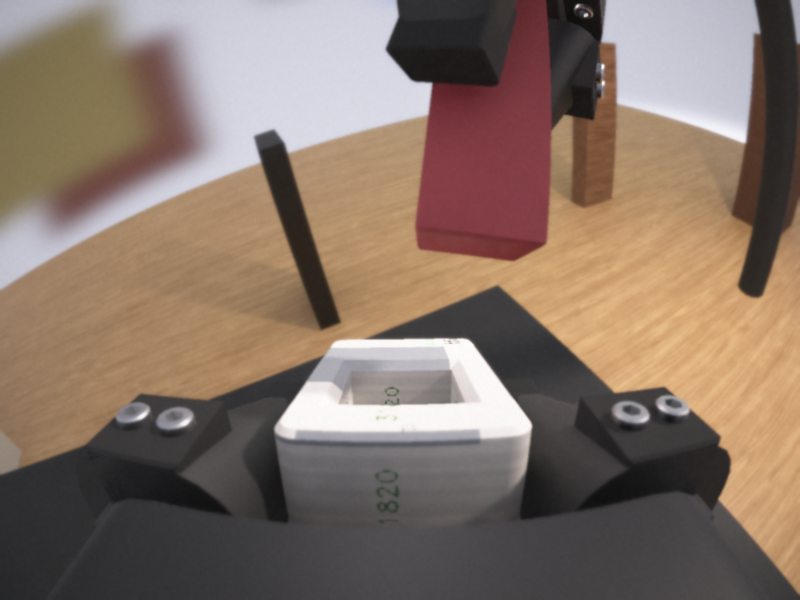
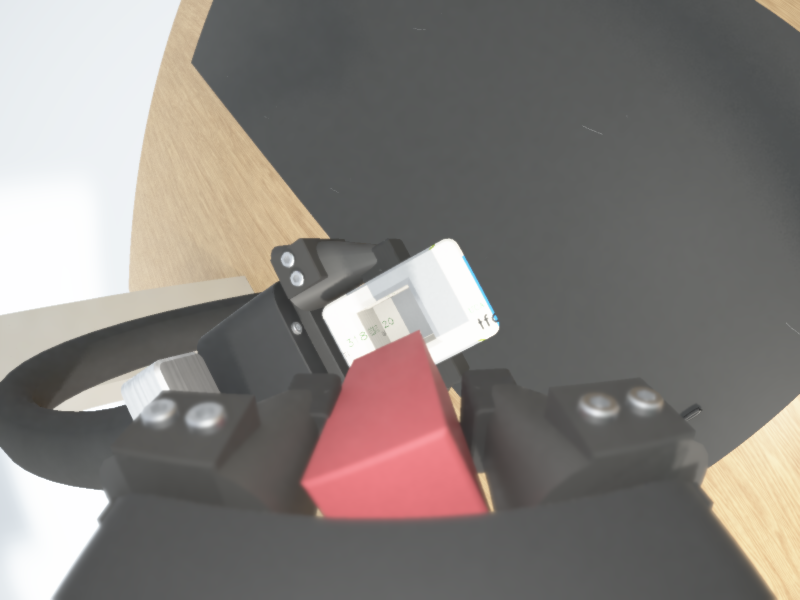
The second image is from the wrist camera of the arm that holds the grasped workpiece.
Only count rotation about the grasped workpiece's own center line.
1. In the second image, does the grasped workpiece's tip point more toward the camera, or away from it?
away
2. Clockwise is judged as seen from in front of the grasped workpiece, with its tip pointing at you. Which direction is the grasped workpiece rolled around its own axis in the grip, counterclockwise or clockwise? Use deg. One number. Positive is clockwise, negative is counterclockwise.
24
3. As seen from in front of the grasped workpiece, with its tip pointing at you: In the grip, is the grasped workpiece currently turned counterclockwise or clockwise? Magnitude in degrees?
clockwise, 24°
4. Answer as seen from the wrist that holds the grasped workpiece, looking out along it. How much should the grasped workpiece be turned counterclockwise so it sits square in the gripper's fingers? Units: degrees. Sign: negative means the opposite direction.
-24
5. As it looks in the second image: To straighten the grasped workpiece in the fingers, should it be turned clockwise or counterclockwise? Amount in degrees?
clockwise, 24°
